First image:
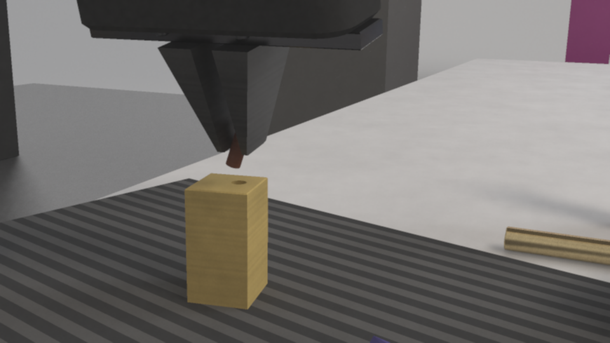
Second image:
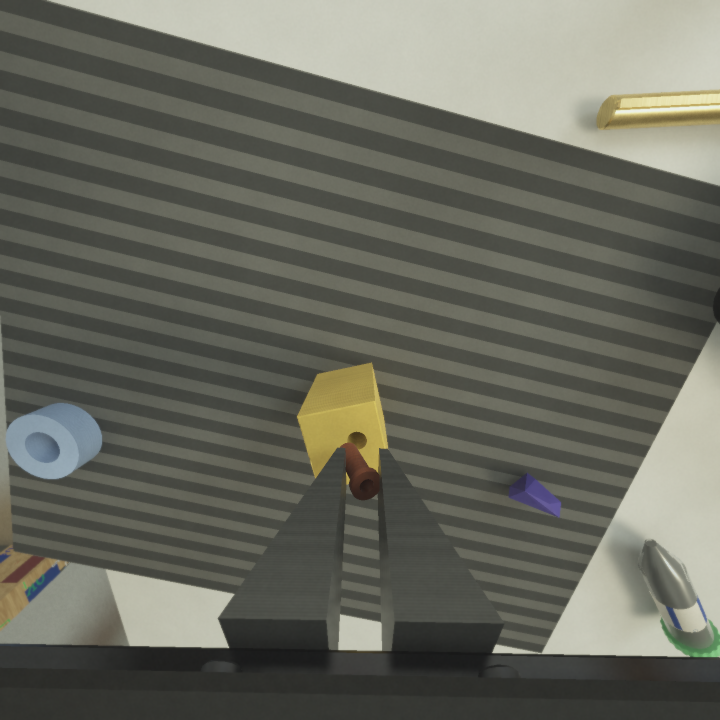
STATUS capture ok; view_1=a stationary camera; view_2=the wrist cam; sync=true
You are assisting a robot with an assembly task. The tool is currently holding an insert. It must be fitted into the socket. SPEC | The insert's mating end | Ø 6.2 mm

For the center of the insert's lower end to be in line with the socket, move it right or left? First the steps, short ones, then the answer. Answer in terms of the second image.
Leading end at [347, 451], socket at [356, 440]
Gap along the axis ≈ 6.9 mm
Pushed straight in, it lands at [348, 440]
Its miss has a component of 8.5 px left
Scale that way ≈ 3.05 px/mm
Offset = 8.5 / 3.05 = 2.8 mm
Answer: Right
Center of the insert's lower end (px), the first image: [232, 165]
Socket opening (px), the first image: [238, 182]
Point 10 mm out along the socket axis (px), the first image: [238, 158]
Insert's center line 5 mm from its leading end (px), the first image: [236, 154]
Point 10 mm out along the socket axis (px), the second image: [356, 457]
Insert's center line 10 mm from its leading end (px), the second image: [357, 469]
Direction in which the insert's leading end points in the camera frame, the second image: [-0.31, -0.24, 0.92]
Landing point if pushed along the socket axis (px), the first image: [233, 181]
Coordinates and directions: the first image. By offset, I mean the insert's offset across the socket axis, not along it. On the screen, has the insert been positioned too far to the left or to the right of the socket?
It has been positioned too far to the left.
